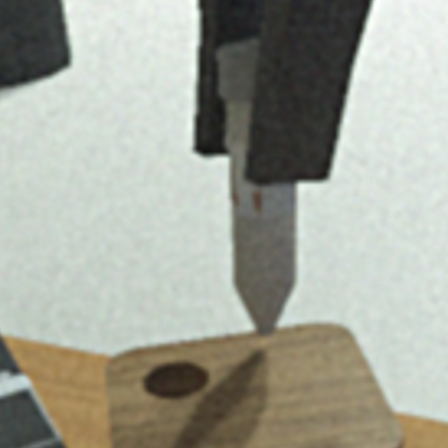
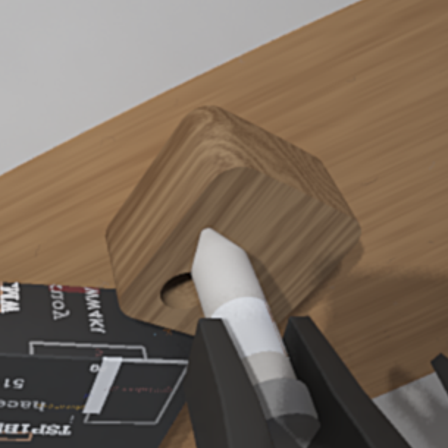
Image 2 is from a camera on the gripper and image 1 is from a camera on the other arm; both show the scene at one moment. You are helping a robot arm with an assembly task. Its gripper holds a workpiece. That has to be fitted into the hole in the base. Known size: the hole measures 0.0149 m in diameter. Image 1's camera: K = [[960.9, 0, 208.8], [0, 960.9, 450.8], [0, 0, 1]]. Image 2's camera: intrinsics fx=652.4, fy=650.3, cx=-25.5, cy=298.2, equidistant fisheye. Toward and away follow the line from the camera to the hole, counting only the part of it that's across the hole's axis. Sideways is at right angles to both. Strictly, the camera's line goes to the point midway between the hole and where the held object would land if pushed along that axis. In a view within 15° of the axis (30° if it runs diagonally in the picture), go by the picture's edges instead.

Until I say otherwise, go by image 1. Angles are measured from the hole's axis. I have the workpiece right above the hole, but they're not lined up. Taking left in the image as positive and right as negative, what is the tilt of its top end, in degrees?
-3°

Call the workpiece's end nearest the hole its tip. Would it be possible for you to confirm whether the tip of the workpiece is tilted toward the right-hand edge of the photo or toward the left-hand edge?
It is tilted toward the left-hand edge.

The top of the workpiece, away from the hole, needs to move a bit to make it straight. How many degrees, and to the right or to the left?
3° to the left

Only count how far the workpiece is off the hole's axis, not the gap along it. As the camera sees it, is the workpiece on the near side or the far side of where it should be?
the far side

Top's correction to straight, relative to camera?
3° toward the camera.

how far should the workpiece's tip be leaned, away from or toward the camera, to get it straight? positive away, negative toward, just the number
+3°

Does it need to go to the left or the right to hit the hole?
left
